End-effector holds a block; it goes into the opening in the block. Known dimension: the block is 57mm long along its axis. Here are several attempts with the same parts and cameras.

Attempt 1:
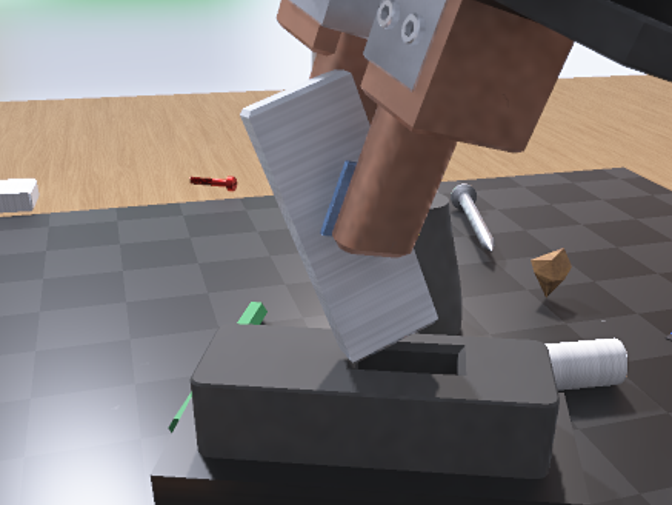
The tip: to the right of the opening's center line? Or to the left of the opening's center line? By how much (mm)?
left, 4.1 mm

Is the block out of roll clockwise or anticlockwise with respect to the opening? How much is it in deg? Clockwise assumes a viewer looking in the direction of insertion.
anticlockwise, 26°

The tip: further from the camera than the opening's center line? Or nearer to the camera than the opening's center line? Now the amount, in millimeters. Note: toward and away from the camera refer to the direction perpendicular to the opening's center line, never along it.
nearer, 0.2 mm

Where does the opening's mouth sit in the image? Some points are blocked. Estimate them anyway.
(407, 356)

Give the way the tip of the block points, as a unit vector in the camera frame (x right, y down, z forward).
[0.34, 0.83, 0.44]

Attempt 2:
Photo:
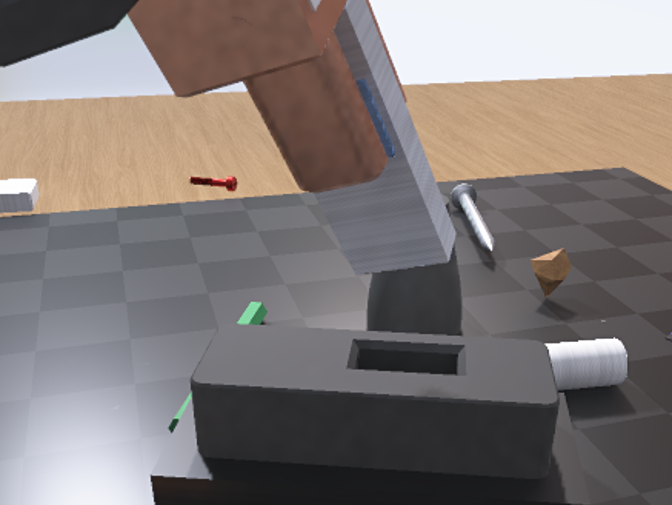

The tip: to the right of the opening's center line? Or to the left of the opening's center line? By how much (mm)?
left, 1.1 mm

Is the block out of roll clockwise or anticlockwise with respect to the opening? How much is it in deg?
clockwise, 12°

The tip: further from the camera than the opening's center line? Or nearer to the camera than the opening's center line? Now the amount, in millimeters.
further, 3.0 mm

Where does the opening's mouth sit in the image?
(407, 356)

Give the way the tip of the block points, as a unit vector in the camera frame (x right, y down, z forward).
[0.36, 0.67, 0.65]

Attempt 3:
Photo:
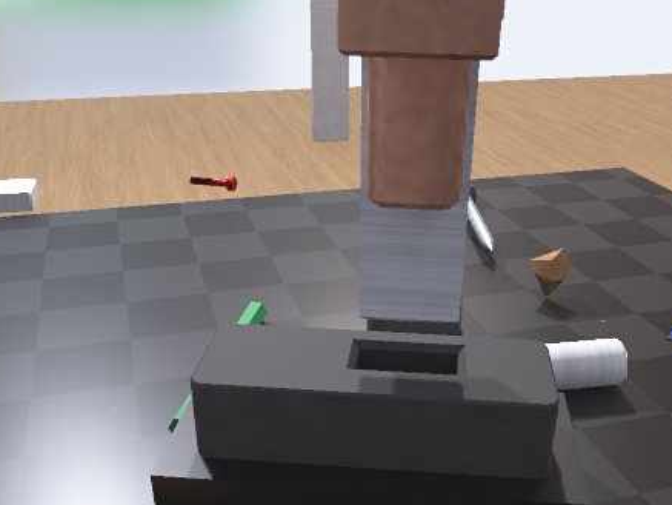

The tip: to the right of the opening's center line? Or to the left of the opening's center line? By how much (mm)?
0.0 mm

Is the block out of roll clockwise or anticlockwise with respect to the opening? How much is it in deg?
0°

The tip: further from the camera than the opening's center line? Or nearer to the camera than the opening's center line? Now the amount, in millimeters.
0.0 mm

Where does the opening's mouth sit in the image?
(407, 356)

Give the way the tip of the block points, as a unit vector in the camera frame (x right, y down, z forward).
[-0.02, 0.87, 0.49]

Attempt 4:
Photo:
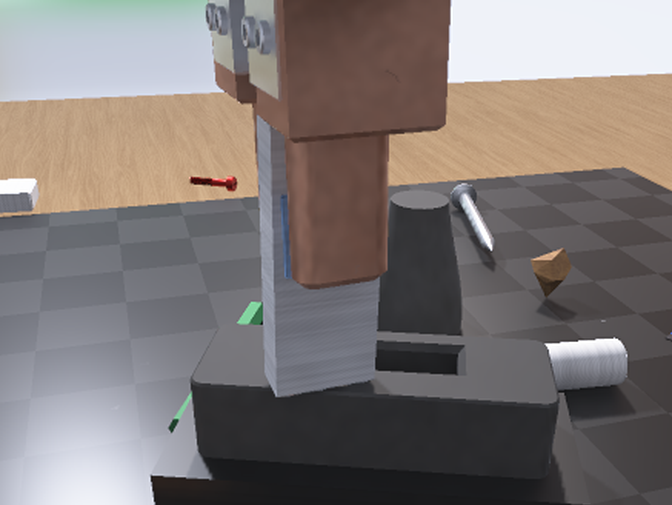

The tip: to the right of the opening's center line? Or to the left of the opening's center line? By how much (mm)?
left, 19.3 mm

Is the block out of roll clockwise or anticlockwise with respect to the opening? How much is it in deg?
anticlockwise, 27°

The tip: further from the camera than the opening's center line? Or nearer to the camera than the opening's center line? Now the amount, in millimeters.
nearer, 11.6 mm

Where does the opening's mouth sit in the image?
(407, 356)

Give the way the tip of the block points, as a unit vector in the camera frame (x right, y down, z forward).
[-0.05, 0.85, 0.53]

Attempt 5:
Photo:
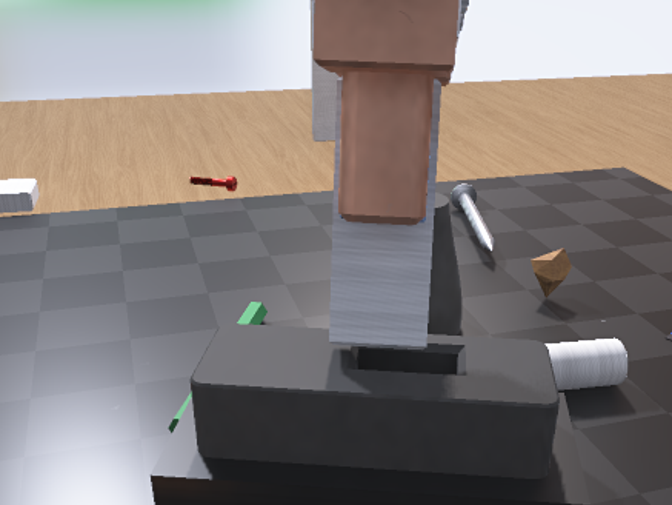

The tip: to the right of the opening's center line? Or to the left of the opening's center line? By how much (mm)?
left, 6.6 mm

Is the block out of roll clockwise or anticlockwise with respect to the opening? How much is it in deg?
0°

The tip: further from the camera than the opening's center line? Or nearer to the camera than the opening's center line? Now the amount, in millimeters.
further, 0.3 mm

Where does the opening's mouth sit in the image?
(407, 356)

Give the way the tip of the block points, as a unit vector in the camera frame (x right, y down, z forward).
[-0.04, 0.98, 0.22]

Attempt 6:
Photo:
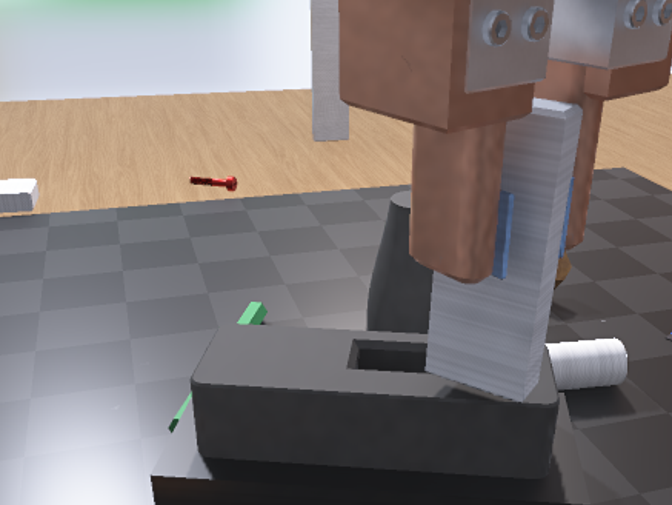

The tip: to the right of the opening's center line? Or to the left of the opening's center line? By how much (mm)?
right, 16.3 mm

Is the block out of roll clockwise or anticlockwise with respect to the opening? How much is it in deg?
clockwise, 26°

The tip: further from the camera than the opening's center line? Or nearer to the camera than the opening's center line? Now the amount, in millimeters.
nearer, 14.0 mm

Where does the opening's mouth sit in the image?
(407, 356)

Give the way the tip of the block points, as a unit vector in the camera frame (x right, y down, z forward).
[-0.04, 0.87, 0.49]

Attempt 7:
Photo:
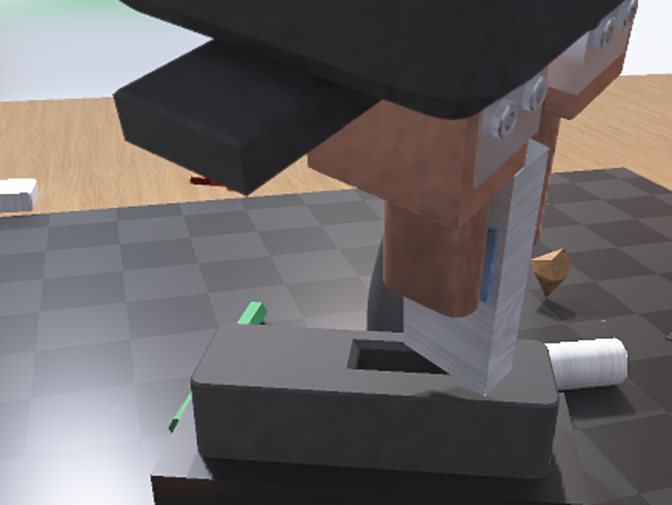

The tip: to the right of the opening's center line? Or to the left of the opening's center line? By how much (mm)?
right, 10.7 mm

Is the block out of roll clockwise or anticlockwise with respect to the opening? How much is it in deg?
clockwise, 38°

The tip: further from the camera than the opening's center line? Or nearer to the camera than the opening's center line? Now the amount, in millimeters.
nearer, 10.5 mm

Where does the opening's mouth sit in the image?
(407, 356)

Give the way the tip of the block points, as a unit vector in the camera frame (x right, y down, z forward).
[0.03, 0.64, 0.77]

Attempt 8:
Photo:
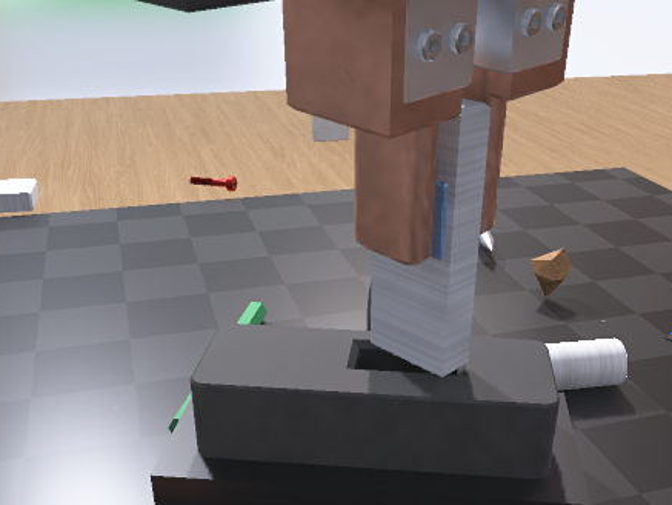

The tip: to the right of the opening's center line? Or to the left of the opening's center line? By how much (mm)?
right, 2.4 mm

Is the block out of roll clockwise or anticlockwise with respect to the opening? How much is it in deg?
clockwise, 39°

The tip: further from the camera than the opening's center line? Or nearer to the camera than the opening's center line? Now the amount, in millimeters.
nearer, 0.2 mm

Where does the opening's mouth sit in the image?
(407, 356)

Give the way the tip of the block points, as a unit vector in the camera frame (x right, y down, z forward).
[-0.02, 0.87, 0.48]
